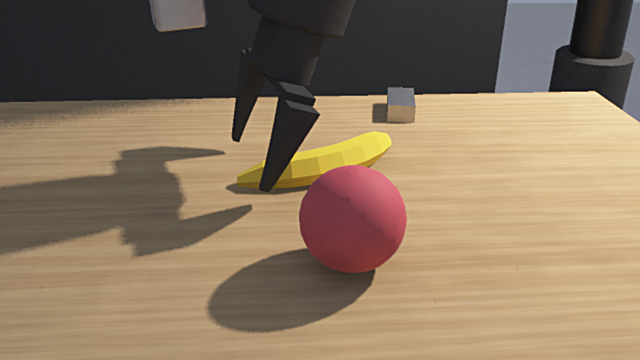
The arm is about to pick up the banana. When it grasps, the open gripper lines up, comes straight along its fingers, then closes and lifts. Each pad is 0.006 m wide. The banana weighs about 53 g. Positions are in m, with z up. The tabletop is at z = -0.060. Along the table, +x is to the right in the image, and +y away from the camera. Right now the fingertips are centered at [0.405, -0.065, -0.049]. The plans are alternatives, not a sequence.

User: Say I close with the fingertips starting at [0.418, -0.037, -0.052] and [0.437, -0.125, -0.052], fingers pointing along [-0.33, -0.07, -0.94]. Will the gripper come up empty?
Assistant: No

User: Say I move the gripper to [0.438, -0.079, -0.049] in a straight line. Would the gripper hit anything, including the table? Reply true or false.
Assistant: false

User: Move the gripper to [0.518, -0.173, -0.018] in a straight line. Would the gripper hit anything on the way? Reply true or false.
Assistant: true

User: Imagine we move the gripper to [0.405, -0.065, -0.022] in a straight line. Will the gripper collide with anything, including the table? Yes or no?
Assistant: No

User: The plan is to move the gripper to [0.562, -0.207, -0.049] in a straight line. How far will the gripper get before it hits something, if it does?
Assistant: About 0.051 m

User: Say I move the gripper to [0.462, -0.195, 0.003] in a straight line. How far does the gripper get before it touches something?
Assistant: About 0.062 m
